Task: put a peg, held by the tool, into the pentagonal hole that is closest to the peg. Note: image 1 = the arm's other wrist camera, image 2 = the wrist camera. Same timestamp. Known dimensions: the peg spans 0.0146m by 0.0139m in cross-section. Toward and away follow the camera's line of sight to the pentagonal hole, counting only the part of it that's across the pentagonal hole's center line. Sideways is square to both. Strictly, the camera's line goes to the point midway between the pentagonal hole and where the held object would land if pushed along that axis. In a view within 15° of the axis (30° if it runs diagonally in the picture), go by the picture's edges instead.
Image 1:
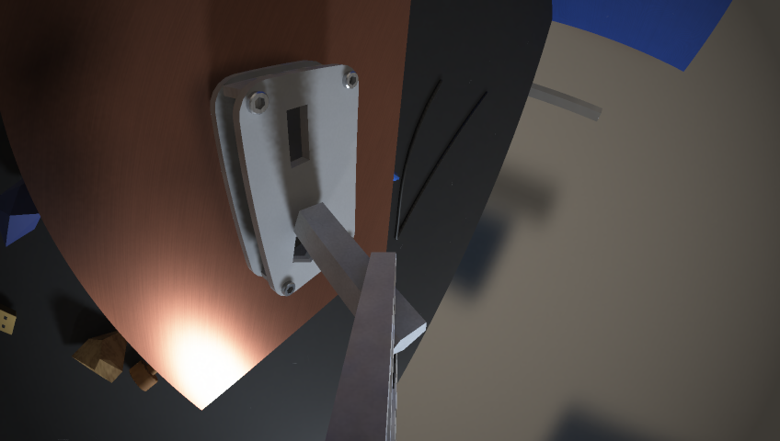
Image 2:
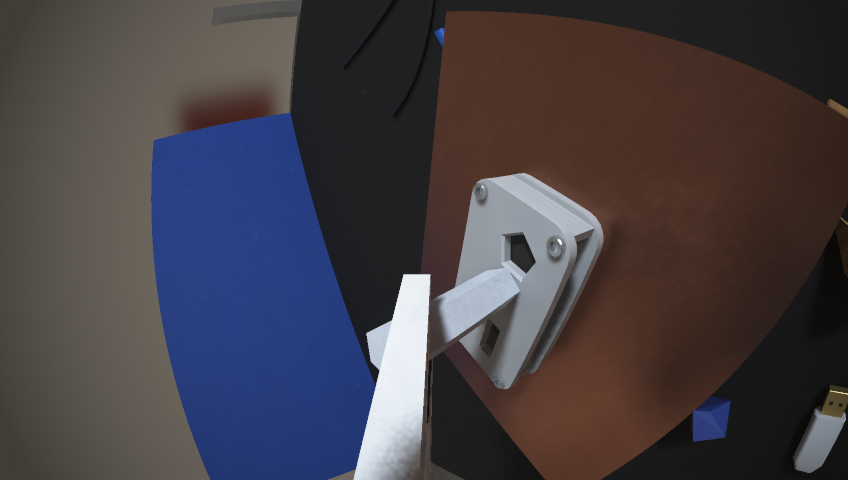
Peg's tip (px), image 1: [311, 219]
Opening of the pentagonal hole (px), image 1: [308, 245]
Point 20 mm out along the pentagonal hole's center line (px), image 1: [347, 270]
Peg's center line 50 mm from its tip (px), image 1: [400, 330]
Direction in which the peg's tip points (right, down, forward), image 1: [-0.61, -0.62, 0.49]
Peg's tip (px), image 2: [500, 285]
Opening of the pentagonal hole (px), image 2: [516, 255]
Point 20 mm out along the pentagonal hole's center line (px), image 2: [468, 272]
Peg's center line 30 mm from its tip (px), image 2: [446, 320]
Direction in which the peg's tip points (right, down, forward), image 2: [0.68, -0.23, 0.69]
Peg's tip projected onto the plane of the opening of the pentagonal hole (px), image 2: [505, 283]
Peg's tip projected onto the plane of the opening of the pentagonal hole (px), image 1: [306, 216]
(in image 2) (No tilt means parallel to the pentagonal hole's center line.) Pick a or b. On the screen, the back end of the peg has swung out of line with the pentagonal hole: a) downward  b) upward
a
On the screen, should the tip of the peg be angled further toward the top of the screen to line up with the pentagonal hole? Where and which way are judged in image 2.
No
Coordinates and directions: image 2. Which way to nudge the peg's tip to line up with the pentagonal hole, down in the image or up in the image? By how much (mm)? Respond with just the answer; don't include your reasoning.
Up, 8 mm
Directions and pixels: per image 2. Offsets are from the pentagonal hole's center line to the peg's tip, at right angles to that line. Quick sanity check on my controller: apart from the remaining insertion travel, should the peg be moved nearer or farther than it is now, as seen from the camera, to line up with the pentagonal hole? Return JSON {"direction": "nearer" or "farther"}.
{"direction": "nearer"}
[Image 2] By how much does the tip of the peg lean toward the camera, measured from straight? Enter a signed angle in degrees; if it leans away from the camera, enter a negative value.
-16°
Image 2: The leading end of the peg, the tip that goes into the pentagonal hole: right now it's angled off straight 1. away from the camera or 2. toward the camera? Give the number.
1
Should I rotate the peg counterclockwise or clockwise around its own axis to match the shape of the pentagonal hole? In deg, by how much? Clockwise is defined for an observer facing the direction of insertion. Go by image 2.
Clockwise, 2°
